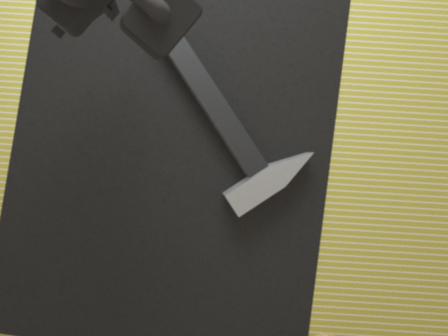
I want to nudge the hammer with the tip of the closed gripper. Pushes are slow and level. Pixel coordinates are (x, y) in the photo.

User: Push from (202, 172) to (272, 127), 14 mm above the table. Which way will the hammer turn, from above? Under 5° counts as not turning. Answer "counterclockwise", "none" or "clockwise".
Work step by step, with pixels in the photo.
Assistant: In the photo, it goes mostly right.
The center of mass is at (256, 173).
The push's line passes above the center of mass.
Pushing right, above the center of mass, turns it clockwise.
Answer: clockwise
